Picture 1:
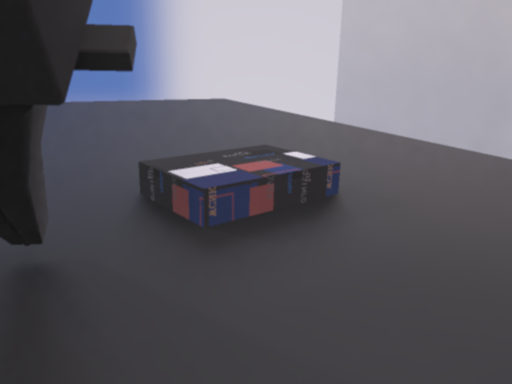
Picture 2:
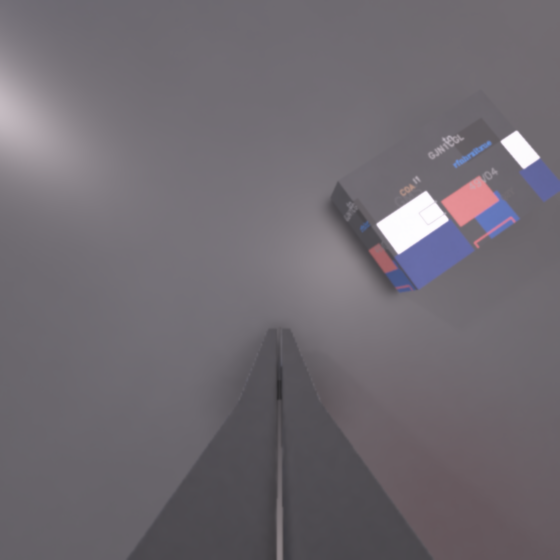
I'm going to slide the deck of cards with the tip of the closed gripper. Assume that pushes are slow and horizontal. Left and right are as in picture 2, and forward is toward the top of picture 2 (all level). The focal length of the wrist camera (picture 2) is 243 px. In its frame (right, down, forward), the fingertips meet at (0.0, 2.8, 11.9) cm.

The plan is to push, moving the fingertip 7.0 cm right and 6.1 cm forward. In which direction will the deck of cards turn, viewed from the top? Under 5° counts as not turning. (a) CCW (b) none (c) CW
b
